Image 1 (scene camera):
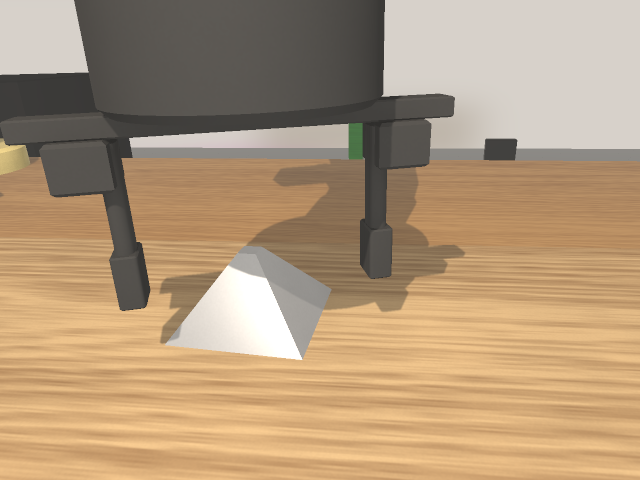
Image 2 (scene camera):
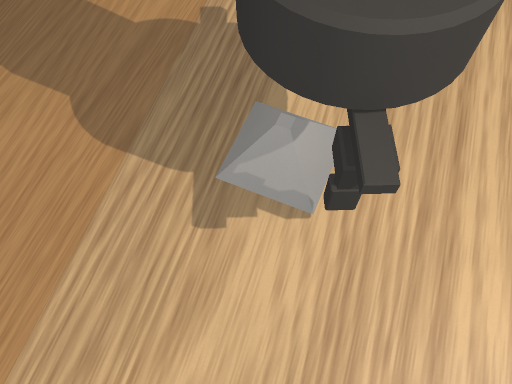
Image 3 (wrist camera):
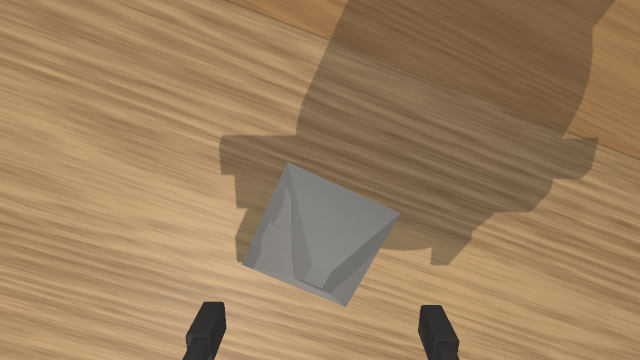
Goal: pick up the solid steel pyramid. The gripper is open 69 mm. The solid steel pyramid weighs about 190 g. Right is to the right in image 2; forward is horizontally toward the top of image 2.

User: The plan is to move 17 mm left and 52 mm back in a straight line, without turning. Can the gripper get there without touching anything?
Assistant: No.
